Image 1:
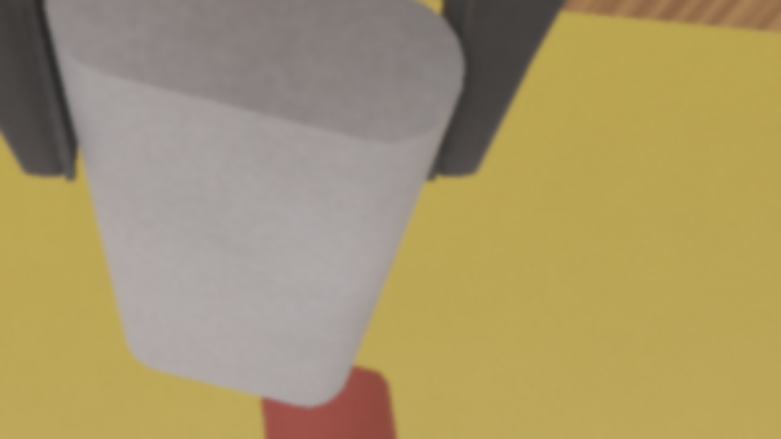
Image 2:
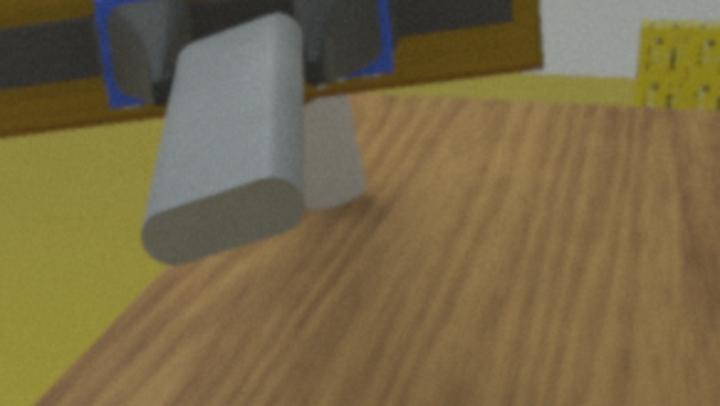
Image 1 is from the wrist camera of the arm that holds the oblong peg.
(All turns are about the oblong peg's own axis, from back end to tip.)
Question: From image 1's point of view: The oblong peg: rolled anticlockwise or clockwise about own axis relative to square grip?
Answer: clockwise
